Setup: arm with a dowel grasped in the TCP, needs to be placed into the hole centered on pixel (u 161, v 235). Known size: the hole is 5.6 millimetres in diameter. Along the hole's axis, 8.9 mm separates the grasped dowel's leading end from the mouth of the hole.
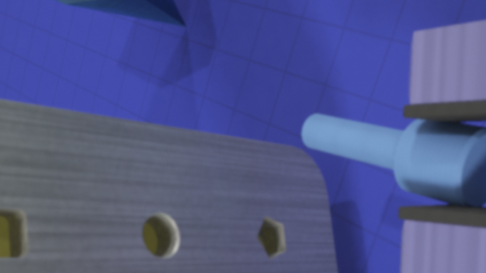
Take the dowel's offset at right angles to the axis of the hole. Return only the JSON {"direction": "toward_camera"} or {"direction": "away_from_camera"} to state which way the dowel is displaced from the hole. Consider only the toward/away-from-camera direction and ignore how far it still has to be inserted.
{"direction": "away_from_camera"}

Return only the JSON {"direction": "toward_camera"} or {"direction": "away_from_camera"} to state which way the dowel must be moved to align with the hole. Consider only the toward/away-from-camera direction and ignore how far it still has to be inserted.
{"direction": "toward_camera"}

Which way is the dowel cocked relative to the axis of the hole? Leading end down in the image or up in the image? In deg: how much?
up, 22°

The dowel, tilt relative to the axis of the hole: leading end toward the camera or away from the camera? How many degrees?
away, 14°

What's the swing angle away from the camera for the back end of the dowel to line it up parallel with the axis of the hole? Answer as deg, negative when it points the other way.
14
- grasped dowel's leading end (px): [313, 130]
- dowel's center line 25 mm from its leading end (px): [456, 163]
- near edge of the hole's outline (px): [145, 241]
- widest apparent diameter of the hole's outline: 43 px
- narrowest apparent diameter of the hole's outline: 33 px
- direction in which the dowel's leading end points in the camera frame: [-0.56, -0.26, 0.78]
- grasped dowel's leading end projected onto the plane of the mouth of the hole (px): [269, 146]
